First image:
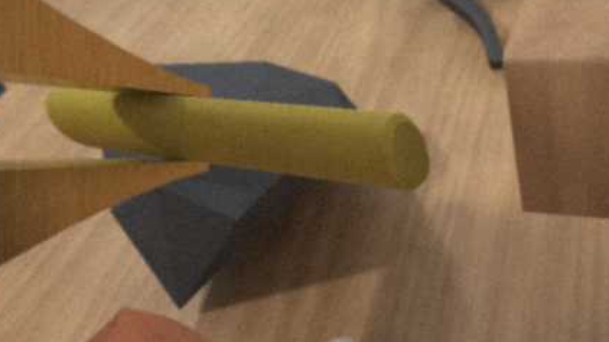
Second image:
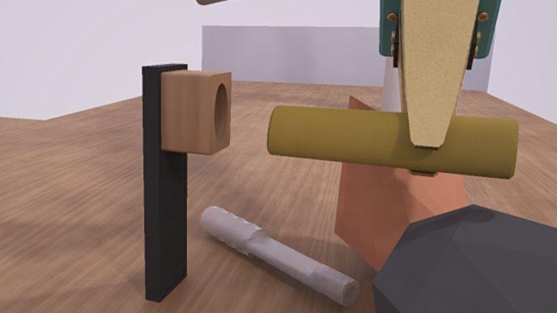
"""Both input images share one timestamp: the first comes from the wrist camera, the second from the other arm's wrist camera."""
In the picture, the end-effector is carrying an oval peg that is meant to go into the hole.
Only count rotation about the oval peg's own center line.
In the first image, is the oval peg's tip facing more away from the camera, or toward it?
toward

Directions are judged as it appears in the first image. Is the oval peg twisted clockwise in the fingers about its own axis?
yes
